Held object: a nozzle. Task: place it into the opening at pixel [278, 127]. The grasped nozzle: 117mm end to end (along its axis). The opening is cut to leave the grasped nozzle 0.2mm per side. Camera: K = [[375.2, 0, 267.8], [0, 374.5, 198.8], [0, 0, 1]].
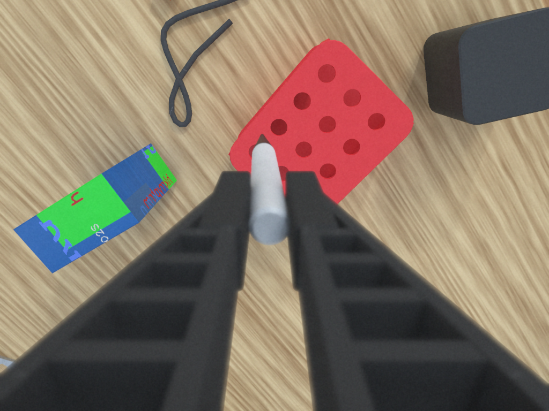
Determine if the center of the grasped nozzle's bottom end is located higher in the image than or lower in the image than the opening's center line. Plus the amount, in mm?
0 mm
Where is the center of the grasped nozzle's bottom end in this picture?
(262, 135)
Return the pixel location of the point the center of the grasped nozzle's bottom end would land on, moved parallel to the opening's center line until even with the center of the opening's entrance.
(264, 127)
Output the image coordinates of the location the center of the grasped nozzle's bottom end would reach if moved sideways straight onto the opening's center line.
(278, 135)
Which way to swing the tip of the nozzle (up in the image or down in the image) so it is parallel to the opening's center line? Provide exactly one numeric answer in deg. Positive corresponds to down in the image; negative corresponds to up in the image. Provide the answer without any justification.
0
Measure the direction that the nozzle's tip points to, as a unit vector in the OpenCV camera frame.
[-0.03, -0.34, 0.94]
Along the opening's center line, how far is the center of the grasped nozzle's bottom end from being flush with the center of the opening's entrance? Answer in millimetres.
Can't tell exactly when looking along the axis: about 9 to 32 mm. A side view would help.
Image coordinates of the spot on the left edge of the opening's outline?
(270, 127)
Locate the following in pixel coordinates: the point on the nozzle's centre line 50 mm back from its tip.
(264, 158)
